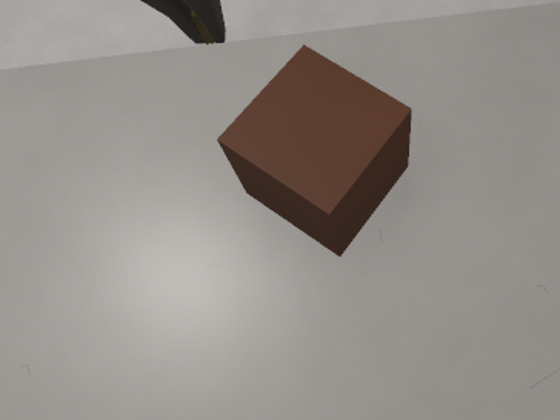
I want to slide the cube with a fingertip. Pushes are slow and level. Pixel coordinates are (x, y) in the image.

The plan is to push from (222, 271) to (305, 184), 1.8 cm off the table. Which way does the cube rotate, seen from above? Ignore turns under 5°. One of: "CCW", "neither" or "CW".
neither
